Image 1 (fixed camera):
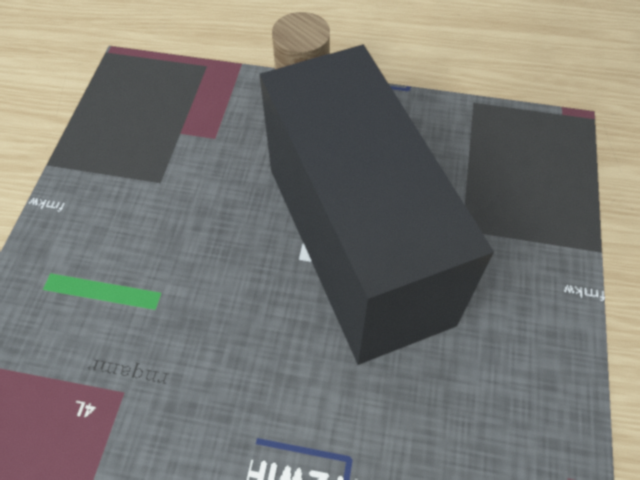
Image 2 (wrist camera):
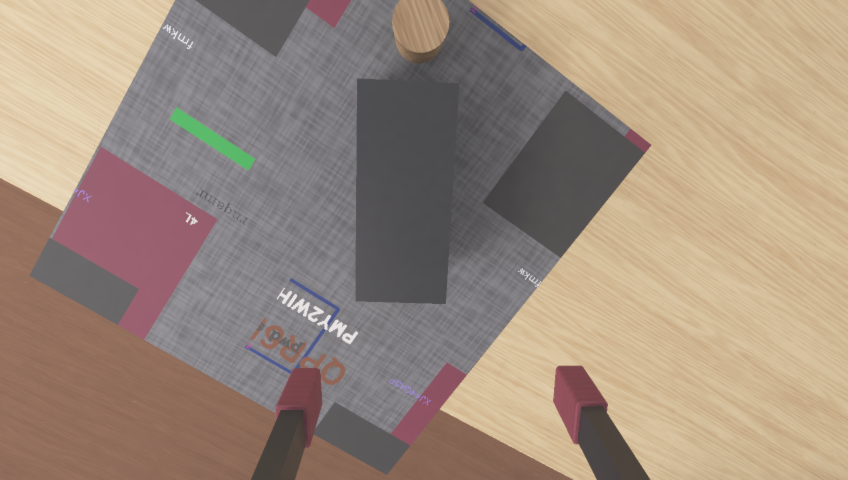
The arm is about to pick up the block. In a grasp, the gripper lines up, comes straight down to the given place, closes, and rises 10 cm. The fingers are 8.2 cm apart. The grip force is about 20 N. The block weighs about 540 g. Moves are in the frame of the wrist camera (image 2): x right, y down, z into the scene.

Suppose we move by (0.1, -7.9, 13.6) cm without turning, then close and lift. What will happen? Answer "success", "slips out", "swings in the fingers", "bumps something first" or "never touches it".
bumps something first

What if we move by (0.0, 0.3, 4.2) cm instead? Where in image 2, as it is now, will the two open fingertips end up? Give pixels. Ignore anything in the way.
(342, 364) and (528, 362)

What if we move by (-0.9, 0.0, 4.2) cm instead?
(322, 357) and (508, 356)
